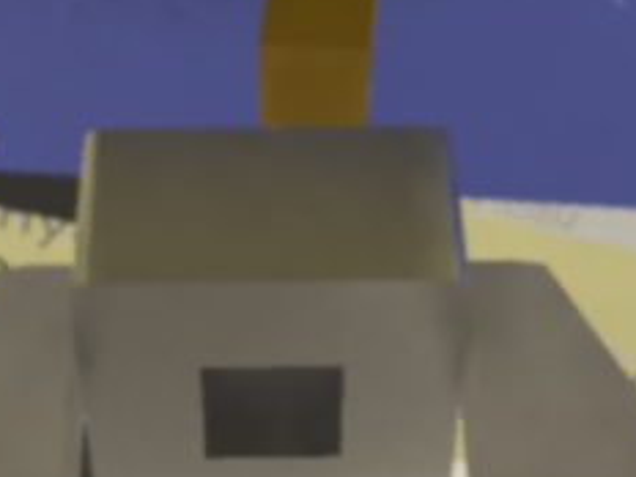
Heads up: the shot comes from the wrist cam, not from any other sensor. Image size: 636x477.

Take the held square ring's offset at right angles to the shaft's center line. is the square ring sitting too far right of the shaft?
no
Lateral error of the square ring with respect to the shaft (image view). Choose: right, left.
Left
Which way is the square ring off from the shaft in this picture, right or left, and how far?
Left, 2 mm
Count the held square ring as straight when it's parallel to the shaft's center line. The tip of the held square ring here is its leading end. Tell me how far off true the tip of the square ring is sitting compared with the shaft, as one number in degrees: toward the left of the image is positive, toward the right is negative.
6°
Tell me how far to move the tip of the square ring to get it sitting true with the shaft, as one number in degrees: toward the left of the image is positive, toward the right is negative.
-6°
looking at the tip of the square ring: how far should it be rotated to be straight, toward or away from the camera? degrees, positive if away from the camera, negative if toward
-3°
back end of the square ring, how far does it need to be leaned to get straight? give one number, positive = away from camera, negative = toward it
+3°
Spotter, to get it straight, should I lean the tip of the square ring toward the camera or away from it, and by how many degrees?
Toward the camera, 3°
